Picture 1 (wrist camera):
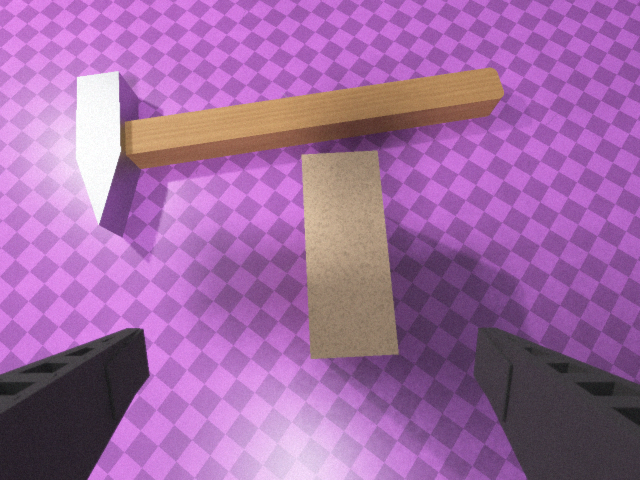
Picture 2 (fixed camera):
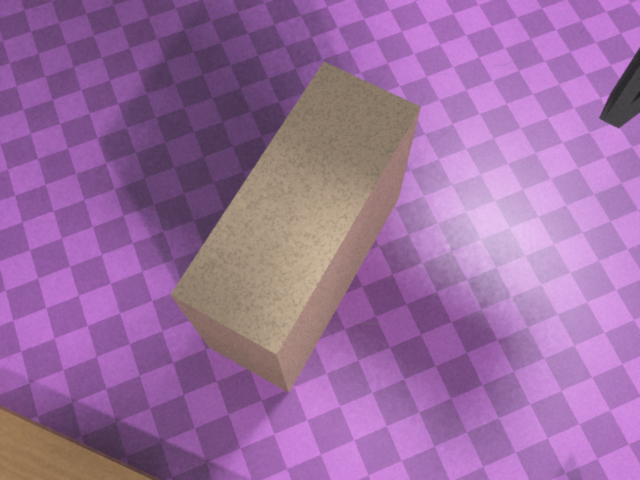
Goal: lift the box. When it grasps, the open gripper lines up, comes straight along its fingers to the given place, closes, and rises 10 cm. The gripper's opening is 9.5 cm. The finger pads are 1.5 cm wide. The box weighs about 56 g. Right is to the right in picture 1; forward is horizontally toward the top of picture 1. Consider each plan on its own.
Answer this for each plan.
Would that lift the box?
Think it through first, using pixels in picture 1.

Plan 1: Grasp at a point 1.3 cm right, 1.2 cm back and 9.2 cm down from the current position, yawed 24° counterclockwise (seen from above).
Open fingertips: (256, 414) and (425, 334)
Their height above the table: 2.2 cm
Way in: clear.
The fingers overlap it by 1.1 cm from their tips.
They only catch its edge, so the first finger pushes it aside.
Answer: No.

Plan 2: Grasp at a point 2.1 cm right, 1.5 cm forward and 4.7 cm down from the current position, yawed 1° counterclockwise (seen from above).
Open fingertips: (252, 313) and (480, 310)
Their height above the table: 6.7 cm
Way in: clear.
The fingers overlap it by 0.8 cm from their tips.
Width at the pads: 3.5 cm
Once gripped, the pads press on it about 5° from head-on.
Weight: about 56 g
Center of mass: (342, 264)
The pads can hold that.
Answer: Yes.

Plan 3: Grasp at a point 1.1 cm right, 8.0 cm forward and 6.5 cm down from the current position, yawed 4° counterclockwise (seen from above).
Open fingertips: (245, 193) and (431, 181)
Their height above the table: 4.9 cm
Way in: clear.
The fingers overlap it by 3.0 cm from their tips.
Width at the pads: 3.4 cm
Once gripped, the pads press on it head-on.
Weight: about 56 g
Center of mass: (342, 264)
The pads can hold that.
Answer: Yes.
